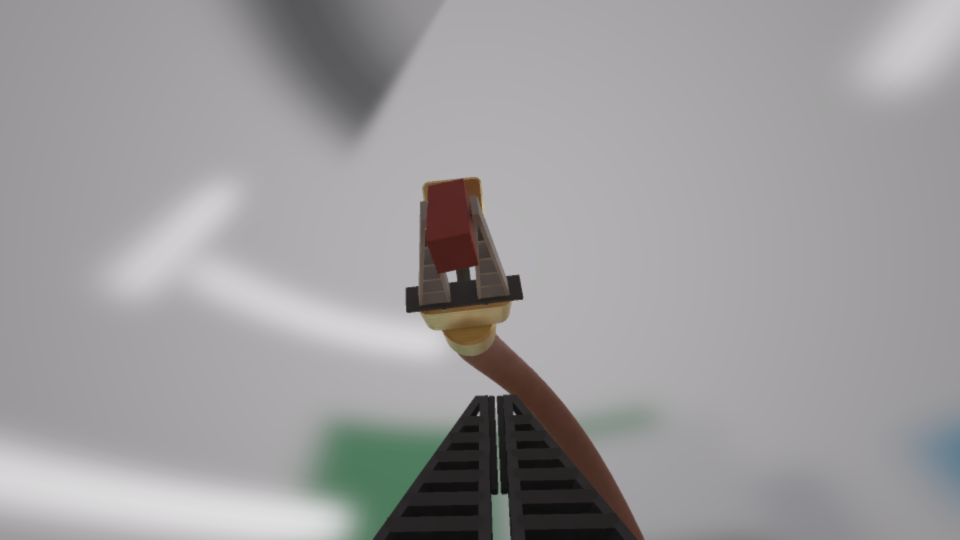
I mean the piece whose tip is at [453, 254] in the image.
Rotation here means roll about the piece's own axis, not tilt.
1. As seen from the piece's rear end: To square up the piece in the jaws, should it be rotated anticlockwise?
yes
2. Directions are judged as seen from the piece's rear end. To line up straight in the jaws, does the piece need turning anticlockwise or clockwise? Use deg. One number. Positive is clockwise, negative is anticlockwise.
-7
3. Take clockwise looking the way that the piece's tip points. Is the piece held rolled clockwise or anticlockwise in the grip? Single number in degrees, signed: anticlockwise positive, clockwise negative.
-7
